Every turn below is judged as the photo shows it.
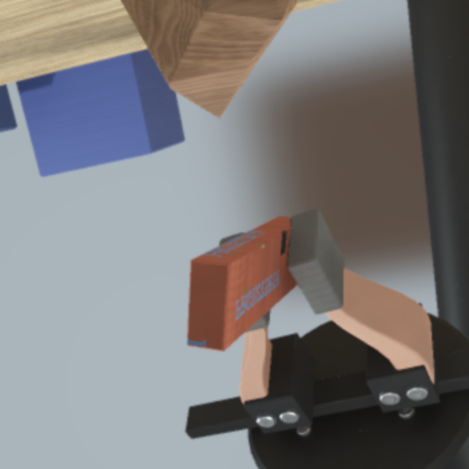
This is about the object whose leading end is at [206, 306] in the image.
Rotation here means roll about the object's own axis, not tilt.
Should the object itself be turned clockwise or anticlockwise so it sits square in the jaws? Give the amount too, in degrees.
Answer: Anticlockwise, 22.3 deg

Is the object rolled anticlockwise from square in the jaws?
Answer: No
